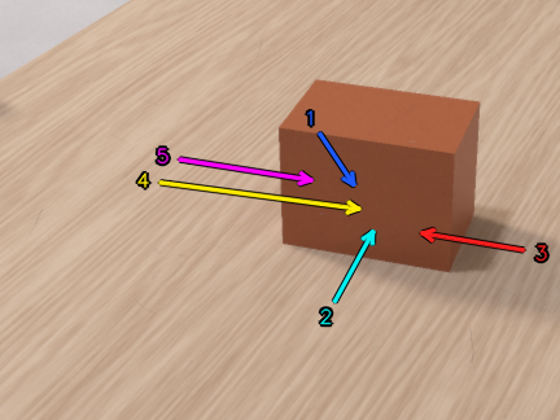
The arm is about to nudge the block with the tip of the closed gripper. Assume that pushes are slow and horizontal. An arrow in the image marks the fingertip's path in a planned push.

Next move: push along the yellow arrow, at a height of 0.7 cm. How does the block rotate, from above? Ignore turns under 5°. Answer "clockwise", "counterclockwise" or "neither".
neither
